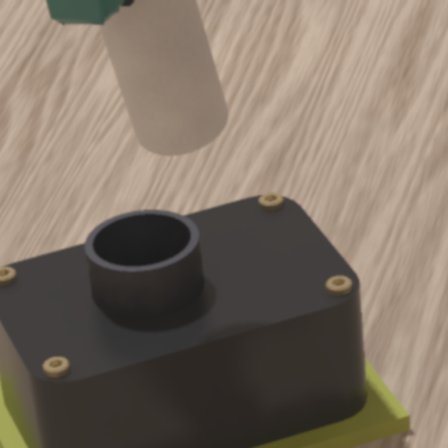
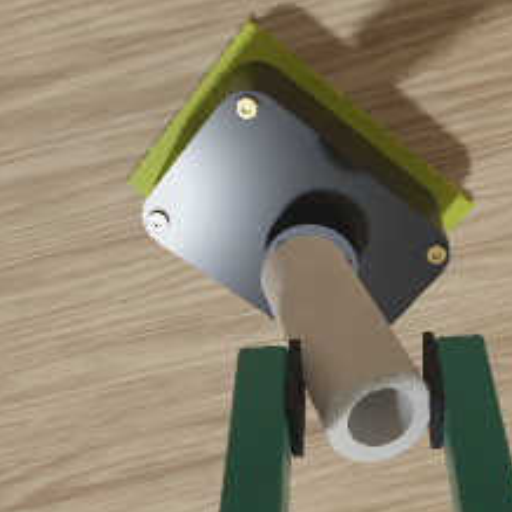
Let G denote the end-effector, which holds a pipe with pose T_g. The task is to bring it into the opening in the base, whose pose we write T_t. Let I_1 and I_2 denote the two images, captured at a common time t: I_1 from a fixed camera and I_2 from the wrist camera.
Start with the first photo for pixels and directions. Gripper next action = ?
Swing the pipe's tail end 8.4° to the right and 12.4° further from the camera, pivoting on its tip. Move the pipe 11.1 mm to the left and 7.3 mm further from the camera. Then push it straight in.

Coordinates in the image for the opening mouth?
(141, 239)

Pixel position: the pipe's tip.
(181, 121)

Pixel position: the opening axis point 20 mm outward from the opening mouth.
(130, 157)

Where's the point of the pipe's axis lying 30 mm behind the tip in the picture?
(145, 7)

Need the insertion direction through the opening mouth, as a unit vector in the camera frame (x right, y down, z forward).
[0.11, 0.79, 0.60]

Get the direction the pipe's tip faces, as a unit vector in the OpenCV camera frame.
[0.24, 0.62, 0.75]

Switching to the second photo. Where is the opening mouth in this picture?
(310, 268)

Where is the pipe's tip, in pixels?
(304, 275)

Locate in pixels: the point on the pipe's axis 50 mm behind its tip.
(371, 399)

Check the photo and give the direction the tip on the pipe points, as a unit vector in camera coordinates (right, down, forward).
[-0.33, -0.49, 0.81]

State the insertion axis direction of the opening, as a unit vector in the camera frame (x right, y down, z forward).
[-0.07, -0.51, 0.86]

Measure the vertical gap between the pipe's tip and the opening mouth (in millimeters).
30.7 mm

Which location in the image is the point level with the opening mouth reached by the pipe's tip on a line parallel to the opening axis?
(307, 220)

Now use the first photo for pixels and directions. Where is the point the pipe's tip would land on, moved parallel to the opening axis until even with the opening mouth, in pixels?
(196, 251)

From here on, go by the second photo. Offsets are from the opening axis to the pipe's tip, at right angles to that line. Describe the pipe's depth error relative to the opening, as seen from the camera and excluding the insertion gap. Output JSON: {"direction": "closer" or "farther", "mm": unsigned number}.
{"direction": "closer", "mm": 13.3}

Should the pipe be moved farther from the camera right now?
Yes
